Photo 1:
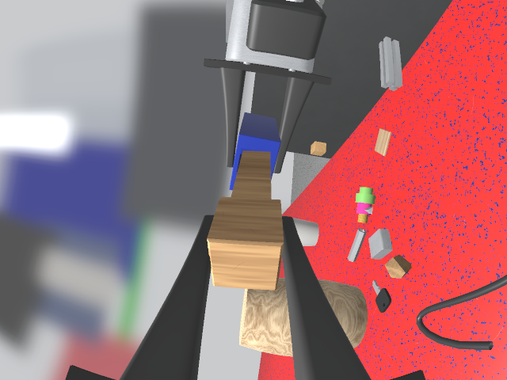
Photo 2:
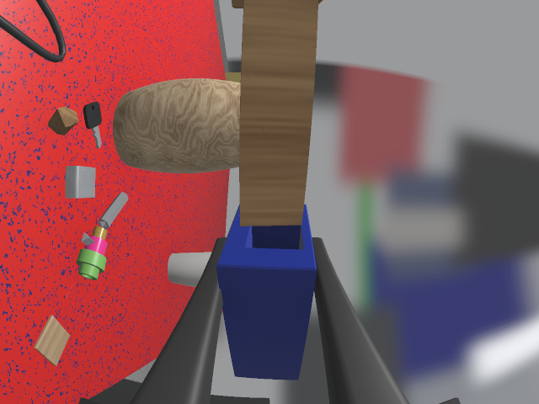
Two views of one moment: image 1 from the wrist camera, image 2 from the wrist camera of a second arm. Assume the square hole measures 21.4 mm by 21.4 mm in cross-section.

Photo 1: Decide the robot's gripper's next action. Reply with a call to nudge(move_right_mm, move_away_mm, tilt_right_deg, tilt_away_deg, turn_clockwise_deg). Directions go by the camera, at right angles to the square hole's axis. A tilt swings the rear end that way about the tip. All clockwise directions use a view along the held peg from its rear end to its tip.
nudge(-3.4, 4.8, 2, 1, 10)
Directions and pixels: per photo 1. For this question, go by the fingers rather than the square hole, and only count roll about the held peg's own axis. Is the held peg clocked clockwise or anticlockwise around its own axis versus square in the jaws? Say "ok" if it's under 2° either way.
ok
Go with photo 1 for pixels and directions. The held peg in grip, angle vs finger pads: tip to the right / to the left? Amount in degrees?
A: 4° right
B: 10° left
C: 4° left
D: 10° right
A
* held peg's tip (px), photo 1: (256, 163)
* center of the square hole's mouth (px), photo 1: (252, 162)
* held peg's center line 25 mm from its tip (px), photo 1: (254, 178)
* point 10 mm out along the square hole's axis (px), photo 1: (251, 167)
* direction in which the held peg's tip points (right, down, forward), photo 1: [0.05, -0.49, 0.87]
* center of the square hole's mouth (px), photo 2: (275, 233)
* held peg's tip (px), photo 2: (268, 211)
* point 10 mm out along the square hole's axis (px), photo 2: (275, 210)
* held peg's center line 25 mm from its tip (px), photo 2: (271, 142)
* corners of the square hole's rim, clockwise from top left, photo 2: (251, 220), (300, 221), (303, 249), (244, 247)
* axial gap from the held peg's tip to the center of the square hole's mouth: 12.2 mm
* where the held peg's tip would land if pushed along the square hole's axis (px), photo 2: (267, 240)
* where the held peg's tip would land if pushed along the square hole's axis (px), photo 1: (256, 157)
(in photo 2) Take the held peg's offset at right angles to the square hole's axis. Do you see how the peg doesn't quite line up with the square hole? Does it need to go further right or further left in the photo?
It needs to go further right.
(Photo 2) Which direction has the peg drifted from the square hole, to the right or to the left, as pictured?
It has drifted to the left.
